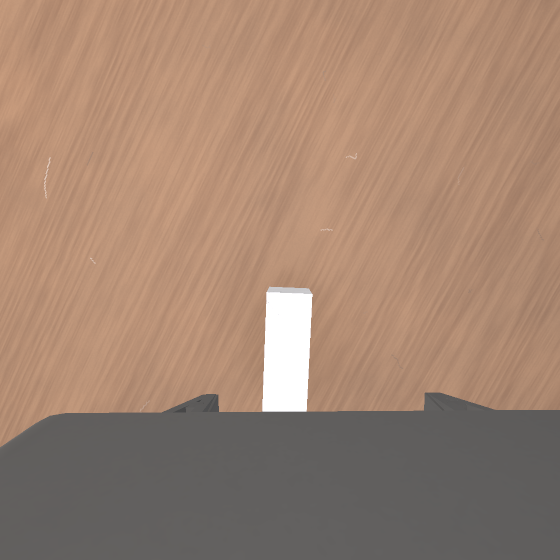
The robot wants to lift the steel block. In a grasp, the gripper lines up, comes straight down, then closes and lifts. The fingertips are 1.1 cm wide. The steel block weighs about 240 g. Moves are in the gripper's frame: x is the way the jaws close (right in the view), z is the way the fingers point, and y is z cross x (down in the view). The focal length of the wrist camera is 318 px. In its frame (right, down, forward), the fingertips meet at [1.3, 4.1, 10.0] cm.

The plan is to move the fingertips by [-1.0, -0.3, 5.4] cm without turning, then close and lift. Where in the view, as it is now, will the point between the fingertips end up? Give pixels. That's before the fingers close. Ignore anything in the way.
[287, 350]

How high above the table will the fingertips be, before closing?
2.2 cm

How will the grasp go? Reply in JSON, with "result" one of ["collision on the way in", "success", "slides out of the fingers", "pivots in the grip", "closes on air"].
{"result": "success"}
